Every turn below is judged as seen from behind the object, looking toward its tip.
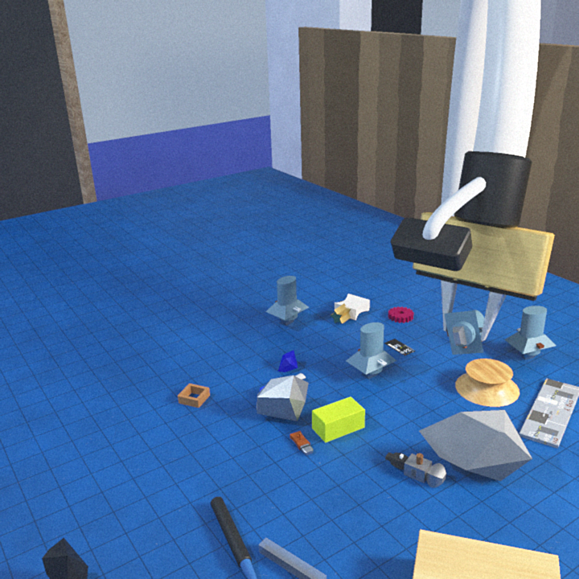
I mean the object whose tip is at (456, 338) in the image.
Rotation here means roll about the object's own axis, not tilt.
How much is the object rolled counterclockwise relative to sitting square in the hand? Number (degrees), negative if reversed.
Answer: -20
